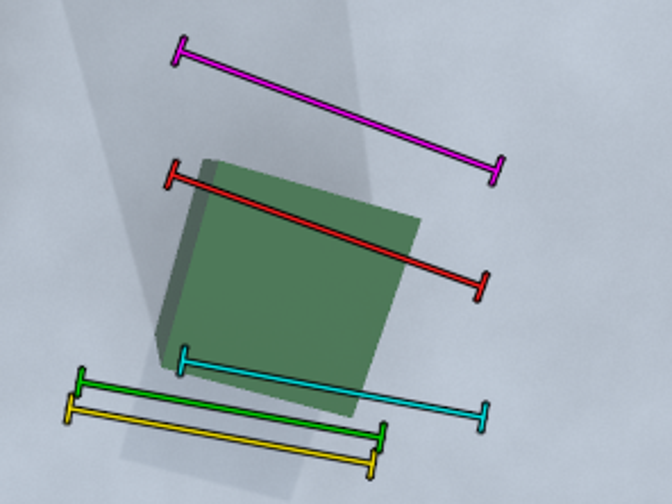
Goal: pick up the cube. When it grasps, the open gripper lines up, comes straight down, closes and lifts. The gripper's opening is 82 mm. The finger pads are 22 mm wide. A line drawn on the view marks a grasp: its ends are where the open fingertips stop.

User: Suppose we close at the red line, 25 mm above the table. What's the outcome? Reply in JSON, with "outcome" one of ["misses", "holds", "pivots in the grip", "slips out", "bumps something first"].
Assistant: {"outcome": "holds"}
